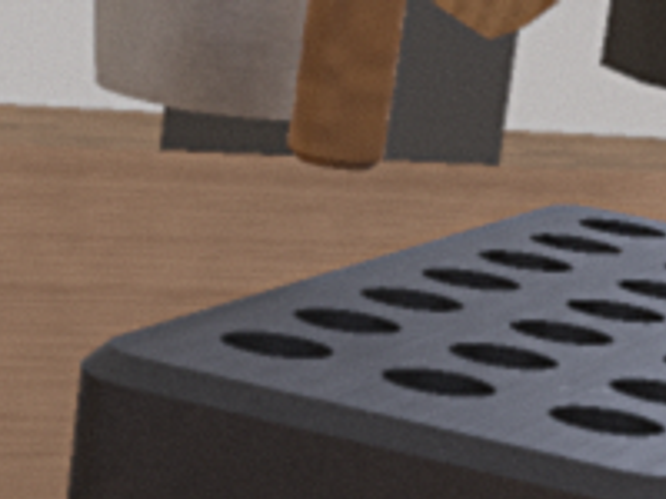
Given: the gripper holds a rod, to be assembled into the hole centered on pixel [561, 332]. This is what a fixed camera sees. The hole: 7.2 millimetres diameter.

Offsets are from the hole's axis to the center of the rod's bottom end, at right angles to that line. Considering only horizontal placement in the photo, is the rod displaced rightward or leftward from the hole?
It's displaced leftward.
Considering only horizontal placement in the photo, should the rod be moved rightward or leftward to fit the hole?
It should be moved rightward.
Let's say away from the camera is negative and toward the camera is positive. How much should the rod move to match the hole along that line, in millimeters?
+11.6 mm
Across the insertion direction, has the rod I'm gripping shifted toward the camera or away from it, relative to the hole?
It has shifted away from the camera.
